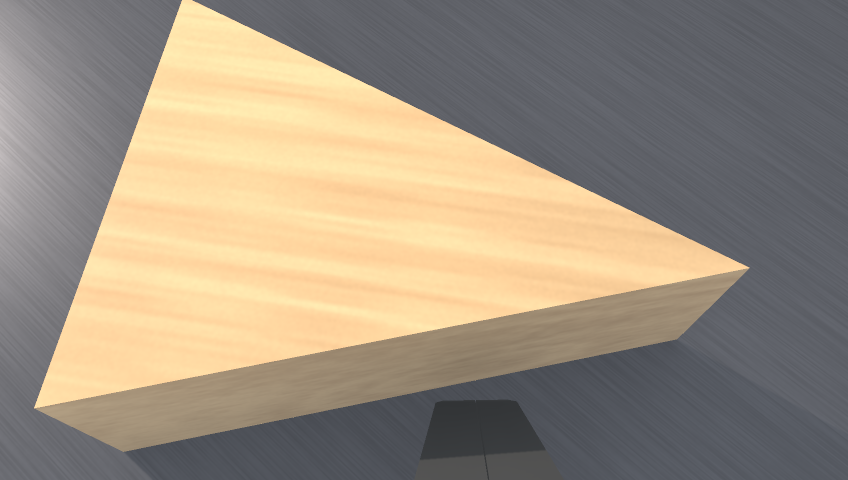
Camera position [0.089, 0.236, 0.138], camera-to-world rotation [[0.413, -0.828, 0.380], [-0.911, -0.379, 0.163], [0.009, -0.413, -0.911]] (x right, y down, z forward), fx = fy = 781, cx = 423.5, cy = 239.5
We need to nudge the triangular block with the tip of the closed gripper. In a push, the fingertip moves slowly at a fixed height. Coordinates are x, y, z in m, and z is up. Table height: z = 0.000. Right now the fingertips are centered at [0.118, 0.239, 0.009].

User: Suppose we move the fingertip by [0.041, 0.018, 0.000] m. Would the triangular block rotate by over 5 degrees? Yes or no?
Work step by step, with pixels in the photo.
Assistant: The push goes from [475, 411] to [472, 171].
In the photo, it goes mostly up.
The center of mass is at [333, 252]. Projected to the push's height, it's at [337, 270].
The push's line passes right of the center of mass.
Pushing up, right of the center of mass, turns it counterclockwise.
Answer: Yes
